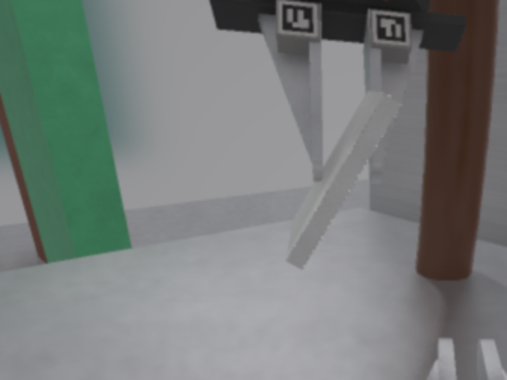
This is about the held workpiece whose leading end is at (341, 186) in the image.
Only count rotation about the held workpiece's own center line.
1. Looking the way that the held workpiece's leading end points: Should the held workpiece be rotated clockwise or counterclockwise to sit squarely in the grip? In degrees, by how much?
Clockwise, 30°
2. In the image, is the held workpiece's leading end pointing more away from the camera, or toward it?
Toward
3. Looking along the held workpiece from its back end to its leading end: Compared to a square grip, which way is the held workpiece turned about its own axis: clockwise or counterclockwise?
Counterclockwise
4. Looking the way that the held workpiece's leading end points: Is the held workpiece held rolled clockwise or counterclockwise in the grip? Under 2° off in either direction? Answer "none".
Counterclockwise
